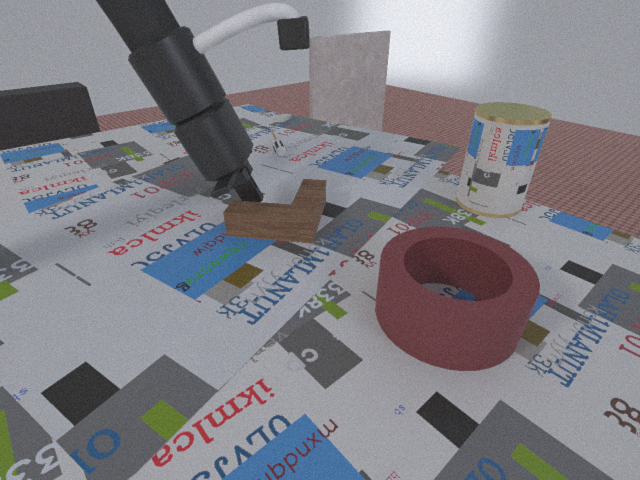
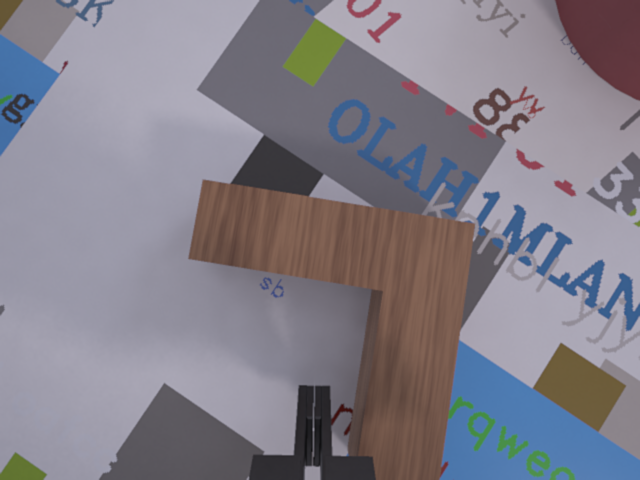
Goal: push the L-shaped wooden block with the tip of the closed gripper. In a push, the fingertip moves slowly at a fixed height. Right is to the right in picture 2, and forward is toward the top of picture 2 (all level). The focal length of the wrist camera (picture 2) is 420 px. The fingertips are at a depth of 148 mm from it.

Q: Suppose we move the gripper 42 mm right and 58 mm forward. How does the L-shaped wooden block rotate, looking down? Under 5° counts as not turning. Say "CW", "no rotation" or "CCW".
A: CCW
